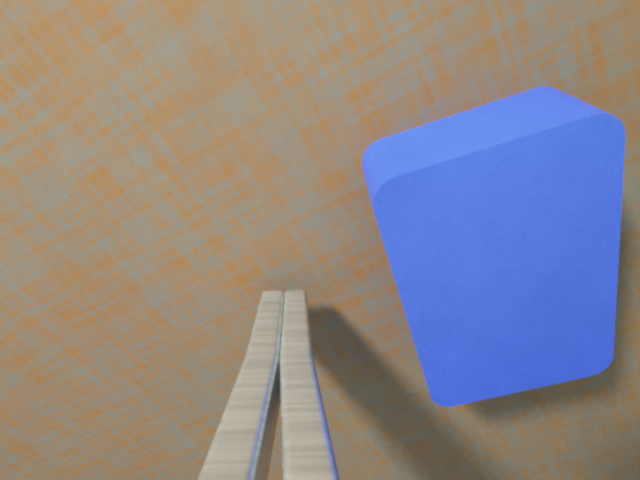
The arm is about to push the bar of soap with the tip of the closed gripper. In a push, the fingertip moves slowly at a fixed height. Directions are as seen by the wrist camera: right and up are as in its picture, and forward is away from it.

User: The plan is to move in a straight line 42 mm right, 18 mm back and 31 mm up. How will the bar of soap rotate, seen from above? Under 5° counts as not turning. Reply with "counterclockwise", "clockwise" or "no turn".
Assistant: clockwise

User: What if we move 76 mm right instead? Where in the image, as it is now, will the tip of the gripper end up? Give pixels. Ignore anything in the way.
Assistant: (520, 311)
